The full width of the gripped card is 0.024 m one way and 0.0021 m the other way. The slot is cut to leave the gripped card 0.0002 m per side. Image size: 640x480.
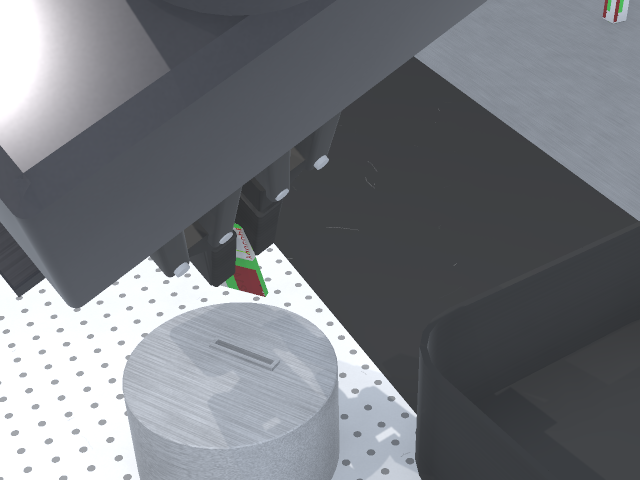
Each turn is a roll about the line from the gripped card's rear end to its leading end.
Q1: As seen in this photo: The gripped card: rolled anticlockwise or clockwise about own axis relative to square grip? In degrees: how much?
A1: Anticlockwise, 25 degrees
